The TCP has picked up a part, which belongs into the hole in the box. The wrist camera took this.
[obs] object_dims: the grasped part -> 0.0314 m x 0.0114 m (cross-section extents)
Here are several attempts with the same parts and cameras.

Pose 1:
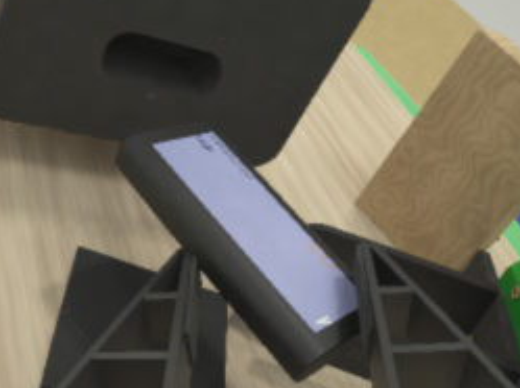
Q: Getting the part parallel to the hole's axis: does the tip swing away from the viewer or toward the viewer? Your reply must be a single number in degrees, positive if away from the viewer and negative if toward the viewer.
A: 17
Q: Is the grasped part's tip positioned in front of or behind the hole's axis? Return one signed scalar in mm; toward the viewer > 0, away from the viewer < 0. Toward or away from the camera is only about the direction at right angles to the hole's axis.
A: -3.9
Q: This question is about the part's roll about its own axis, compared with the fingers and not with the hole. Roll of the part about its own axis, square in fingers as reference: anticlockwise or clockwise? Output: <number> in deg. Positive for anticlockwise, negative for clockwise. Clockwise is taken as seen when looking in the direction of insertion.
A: -34
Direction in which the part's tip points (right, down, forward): [-0.64, -0.72, 0.28]

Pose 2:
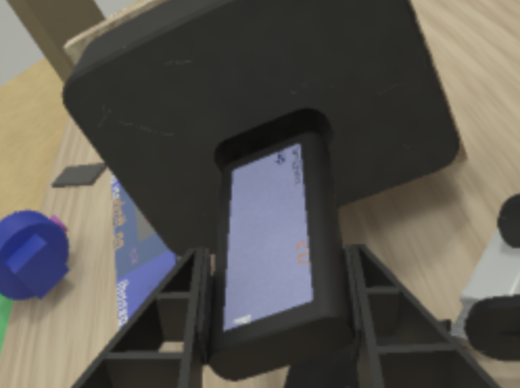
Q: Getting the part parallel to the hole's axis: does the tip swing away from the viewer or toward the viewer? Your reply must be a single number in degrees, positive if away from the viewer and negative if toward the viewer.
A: 0
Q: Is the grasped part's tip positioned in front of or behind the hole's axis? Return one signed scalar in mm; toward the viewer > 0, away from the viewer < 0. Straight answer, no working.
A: -1.1
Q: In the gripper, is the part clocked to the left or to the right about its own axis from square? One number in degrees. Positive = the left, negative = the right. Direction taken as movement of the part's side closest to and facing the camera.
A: 24
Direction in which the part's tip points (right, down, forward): [-0.03, -0.67, 0.75]

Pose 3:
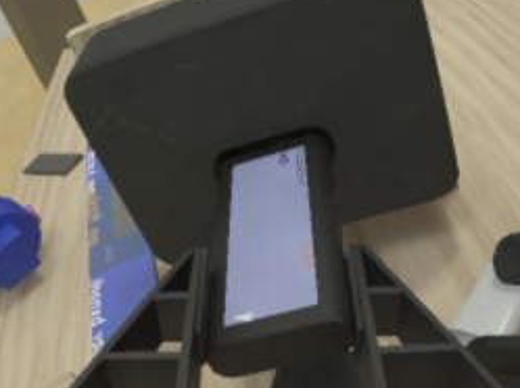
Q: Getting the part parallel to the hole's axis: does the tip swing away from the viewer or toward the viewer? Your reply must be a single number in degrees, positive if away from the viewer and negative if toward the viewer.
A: 0
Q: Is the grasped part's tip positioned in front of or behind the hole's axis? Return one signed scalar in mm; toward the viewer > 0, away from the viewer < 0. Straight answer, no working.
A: 0.9
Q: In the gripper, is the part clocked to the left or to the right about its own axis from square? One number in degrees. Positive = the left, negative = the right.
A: 17
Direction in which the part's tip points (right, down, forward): [-0.03, -0.67, 0.74]

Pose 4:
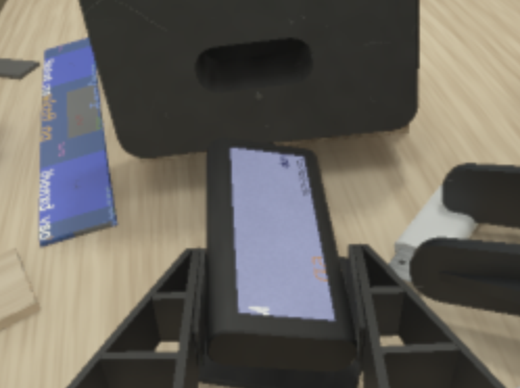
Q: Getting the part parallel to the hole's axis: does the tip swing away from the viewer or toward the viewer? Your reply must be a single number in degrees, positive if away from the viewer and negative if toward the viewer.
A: 0
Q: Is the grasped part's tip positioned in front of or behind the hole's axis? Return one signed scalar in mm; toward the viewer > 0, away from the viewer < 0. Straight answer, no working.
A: -14.7
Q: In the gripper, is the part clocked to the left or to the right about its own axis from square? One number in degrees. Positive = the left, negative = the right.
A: -13
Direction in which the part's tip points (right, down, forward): [-0.10, -0.69, 0.72]

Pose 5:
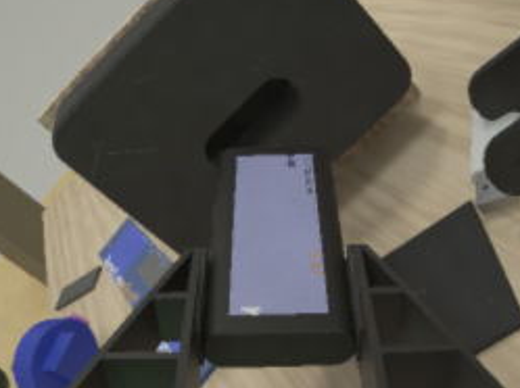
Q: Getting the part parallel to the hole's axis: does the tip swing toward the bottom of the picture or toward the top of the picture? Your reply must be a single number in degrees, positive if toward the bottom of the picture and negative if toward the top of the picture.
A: 13
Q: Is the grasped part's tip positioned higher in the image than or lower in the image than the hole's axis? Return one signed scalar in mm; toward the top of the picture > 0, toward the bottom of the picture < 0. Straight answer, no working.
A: -3.4
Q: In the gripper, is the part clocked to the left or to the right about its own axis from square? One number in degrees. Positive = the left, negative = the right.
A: 0
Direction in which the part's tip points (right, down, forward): [-0.03, -0.67, 0.75]

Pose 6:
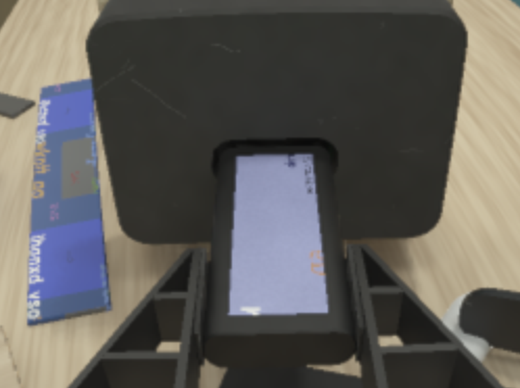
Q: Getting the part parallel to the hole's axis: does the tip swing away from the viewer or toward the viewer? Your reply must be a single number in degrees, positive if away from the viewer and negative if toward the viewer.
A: 0
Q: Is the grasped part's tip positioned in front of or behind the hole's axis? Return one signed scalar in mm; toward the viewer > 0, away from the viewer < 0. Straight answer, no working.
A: 0.0
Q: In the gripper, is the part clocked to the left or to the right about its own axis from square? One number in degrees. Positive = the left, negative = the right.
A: 0
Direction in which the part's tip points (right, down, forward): [-0.03, -0.67, 0.75]

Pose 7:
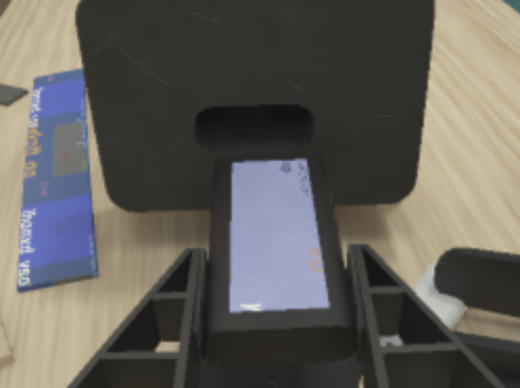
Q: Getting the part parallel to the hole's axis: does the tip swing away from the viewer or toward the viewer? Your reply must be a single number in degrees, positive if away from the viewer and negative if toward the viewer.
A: -2
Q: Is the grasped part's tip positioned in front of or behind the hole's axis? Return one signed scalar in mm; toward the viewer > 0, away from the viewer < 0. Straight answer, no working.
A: -5.8
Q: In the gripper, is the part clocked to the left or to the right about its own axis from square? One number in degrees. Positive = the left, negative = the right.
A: 0
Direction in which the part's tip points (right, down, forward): [-0.06, -0.63, 0.78]

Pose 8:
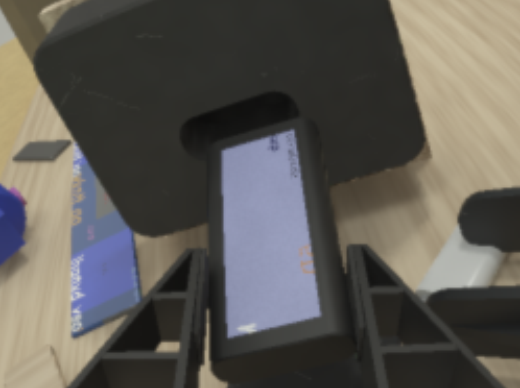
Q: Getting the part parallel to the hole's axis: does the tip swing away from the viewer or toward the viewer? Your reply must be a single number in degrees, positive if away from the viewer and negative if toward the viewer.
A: 9
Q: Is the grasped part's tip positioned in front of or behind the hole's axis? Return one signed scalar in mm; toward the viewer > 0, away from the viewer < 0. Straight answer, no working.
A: 1.2
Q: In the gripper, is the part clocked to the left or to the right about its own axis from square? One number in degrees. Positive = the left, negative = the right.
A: 16
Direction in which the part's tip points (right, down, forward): [-0.09, -0.77, 0.63]
